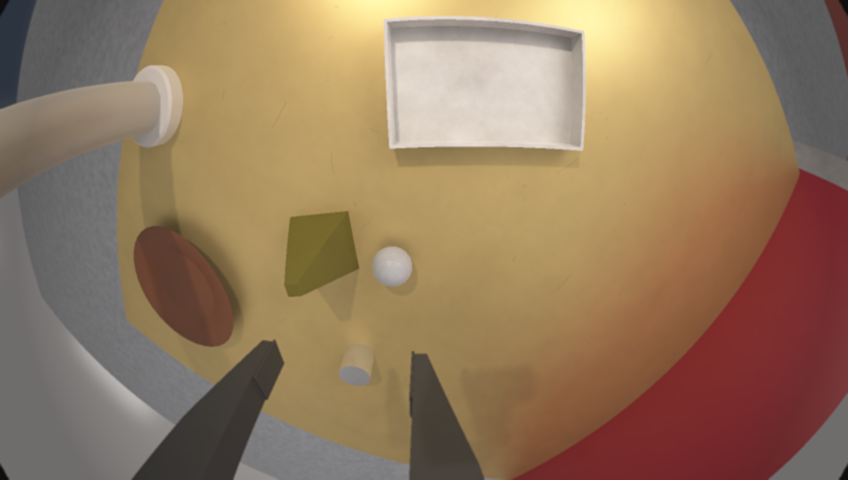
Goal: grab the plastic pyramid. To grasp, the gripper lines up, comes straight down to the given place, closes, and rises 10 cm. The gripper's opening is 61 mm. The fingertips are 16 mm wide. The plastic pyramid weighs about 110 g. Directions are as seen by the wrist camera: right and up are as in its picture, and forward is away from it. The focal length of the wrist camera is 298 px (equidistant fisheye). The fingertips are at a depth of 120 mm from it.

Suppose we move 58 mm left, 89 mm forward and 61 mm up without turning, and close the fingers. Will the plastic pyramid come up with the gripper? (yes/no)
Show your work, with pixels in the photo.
Open fingertips: (264, 227) and (336, 228)
Their height above the table: 56 mm
Way in: clear.
Between the pads: nothing. They close 17 mm to the side of it.
Answer: no
